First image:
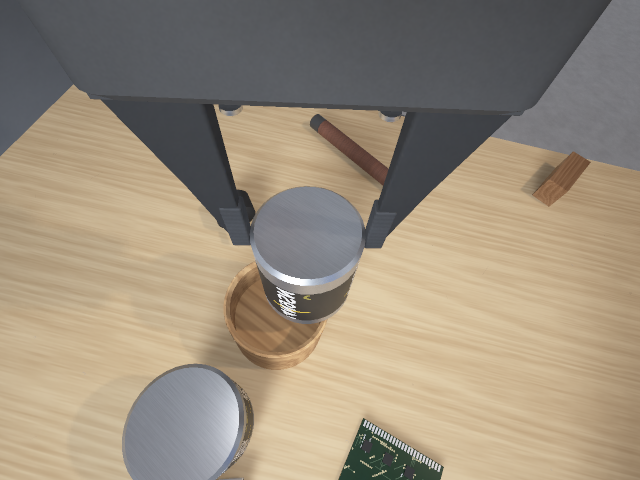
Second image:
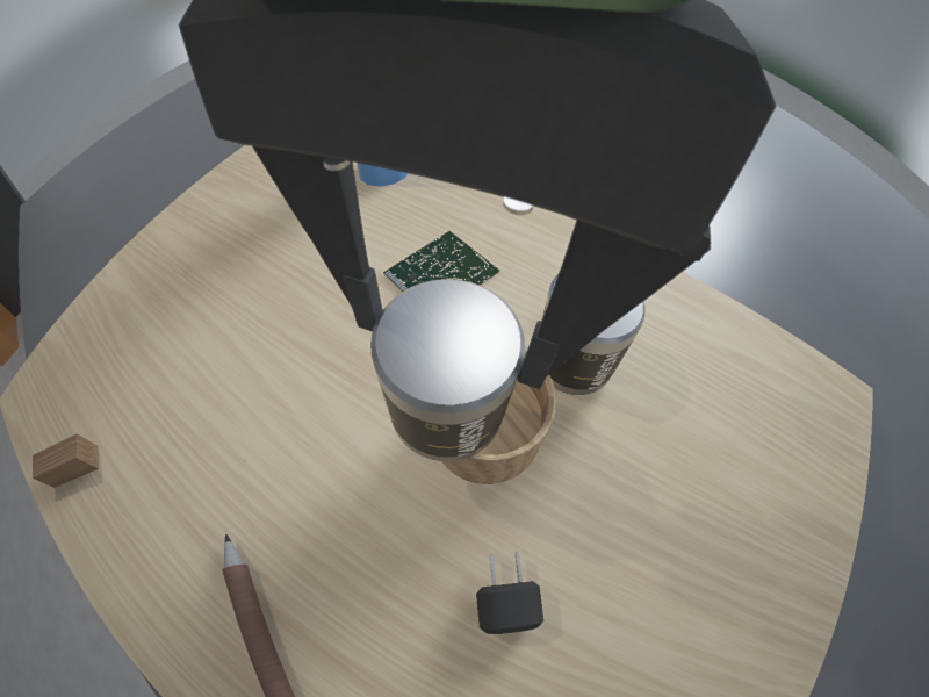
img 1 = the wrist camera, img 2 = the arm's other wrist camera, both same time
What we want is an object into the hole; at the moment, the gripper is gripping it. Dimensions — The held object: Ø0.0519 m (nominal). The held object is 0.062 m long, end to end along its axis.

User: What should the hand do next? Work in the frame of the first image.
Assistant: Tilt the object's top 3° right, pivoting on its leading end. Move the object 16.7 mm left and 13.2 mm towards the camera. Then slide it straight in.
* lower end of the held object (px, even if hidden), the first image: [307, 282]
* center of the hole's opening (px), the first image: [277, 302]
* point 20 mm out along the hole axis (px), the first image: [277, 290]
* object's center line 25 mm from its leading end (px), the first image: [307, 265]
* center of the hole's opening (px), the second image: [490, 396]
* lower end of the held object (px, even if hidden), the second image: [446, 407]
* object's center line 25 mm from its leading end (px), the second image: [447, 384]
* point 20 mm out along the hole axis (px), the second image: [492, 377]
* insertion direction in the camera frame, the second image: [0.01, 0.51, 0.86]
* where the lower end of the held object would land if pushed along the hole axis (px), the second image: [446, 409]
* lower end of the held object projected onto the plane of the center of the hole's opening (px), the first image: [306, 283]
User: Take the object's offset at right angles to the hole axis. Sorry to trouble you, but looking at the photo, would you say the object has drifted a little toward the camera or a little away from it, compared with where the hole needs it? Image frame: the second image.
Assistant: toward
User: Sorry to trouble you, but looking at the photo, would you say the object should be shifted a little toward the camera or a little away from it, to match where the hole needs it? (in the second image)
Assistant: away
